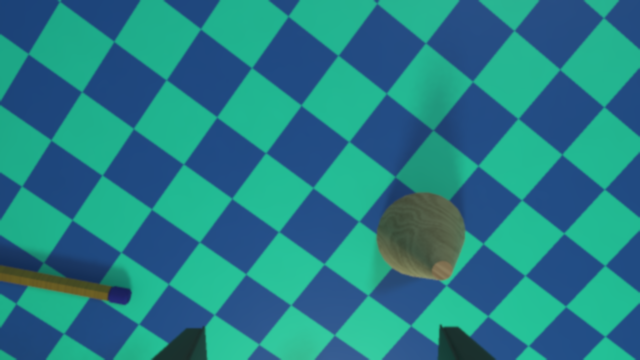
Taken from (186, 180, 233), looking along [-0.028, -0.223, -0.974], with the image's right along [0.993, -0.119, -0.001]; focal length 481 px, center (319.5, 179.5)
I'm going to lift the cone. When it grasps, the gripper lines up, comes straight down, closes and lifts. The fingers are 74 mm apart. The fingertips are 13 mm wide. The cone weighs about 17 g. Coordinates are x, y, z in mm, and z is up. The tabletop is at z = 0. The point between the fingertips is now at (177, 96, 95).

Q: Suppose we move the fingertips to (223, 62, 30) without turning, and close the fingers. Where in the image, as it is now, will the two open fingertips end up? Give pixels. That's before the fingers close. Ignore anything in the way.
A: (349, 320) and (509, 319)

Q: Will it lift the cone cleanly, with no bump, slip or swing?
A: No

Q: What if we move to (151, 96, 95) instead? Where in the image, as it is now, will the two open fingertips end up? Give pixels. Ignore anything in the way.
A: (125, 352) and (356, 351)

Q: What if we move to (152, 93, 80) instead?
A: (148, 334) and (359, 333)

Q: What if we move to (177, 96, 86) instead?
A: (212, 329) and (432, 328)

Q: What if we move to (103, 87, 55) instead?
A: (52, 328) and (234, 327)

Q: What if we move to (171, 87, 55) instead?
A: (217, 311) and (401, 310)

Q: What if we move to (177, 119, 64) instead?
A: (214, 240) and (414, 239)
